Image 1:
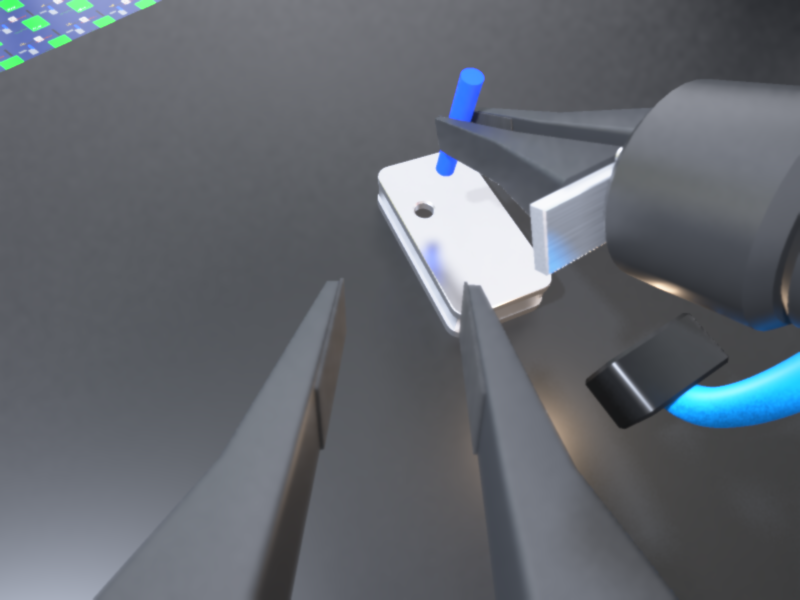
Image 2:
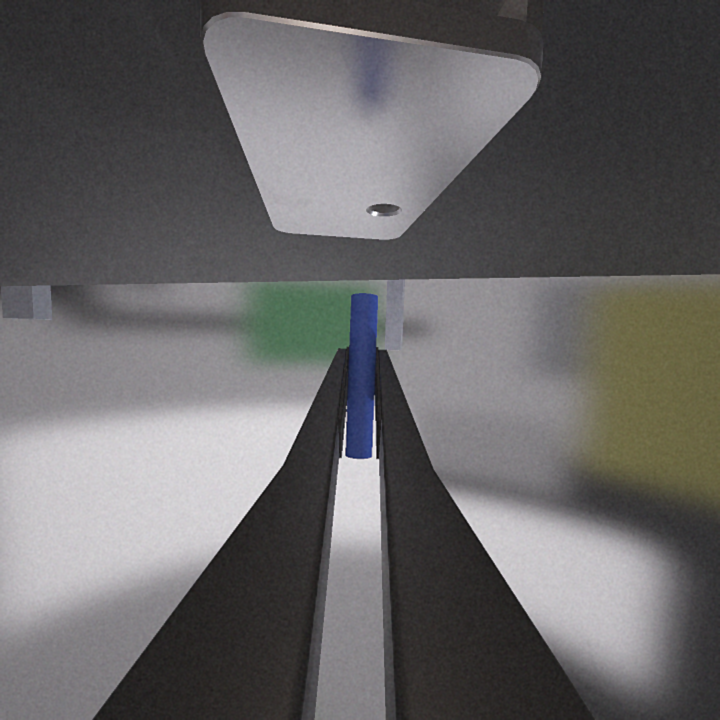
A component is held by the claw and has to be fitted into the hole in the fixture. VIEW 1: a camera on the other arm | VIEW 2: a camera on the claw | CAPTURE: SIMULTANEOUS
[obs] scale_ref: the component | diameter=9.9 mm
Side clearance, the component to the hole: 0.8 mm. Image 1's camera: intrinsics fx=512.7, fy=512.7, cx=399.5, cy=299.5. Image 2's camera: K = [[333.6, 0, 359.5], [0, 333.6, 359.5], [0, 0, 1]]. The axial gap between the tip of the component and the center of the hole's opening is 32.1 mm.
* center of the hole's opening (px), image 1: x=424, y=209
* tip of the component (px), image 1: x=445, y=169
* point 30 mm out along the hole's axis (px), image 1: x=429, y=170
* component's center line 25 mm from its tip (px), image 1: x=455, y=133
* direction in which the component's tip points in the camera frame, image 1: [-0.12, 0.44, 0.89]
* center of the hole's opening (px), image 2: x=383, y=210
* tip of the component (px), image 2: x=364, y=296
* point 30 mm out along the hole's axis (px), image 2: x=381, y=292
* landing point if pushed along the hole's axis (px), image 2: x=367, y=205
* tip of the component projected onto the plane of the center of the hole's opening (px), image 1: x=438, y=211

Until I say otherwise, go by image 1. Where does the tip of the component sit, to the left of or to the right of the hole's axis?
right

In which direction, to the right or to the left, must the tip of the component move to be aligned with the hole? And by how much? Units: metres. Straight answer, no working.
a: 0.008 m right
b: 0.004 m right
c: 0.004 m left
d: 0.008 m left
d

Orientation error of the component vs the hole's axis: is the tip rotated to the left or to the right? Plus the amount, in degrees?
4.8 degrees left

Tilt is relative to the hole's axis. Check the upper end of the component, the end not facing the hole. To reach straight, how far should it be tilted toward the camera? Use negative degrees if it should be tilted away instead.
-5.1°

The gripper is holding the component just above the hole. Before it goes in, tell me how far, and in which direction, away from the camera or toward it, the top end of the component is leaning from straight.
5.1 degrees, toward the camera

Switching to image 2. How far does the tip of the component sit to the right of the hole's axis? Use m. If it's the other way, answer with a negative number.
-0.006

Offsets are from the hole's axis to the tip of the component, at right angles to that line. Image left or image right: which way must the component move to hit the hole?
Image right
